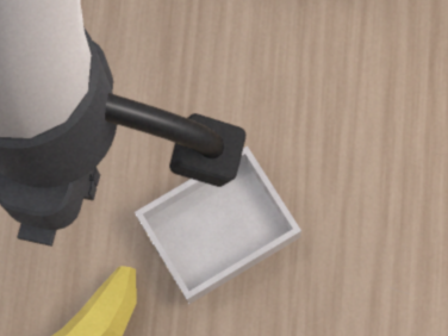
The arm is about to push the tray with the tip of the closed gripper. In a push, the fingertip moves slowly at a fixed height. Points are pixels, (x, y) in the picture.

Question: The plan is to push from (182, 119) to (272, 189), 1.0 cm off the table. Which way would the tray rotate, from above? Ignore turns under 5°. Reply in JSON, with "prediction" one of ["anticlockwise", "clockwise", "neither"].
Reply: {"prediction": "clockwise"}

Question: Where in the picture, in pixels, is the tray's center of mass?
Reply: (218, 226)

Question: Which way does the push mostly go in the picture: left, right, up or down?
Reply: right
